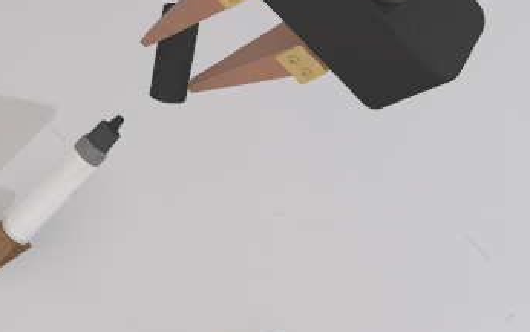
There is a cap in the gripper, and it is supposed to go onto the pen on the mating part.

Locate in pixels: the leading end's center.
(167, 97)

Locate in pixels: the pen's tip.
(121, 117)

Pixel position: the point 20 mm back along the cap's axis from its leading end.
(174, 58)

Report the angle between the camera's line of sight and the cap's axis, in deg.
73

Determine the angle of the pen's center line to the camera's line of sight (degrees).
76

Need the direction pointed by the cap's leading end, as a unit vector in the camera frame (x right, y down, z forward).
[-0.12, 0.90, 0.41]

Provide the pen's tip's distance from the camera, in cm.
60.1 cm

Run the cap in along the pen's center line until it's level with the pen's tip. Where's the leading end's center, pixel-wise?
(136, 130)

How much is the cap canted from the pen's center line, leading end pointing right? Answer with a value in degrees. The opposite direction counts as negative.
33

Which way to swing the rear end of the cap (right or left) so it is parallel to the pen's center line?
right

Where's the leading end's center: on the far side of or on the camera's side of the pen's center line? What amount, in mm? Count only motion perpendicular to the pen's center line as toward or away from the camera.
Unclear from this view: somewhere between 1.0 mm to the camera's side and 12.0 mm to the far side. I'd look again from closer, or from another side.
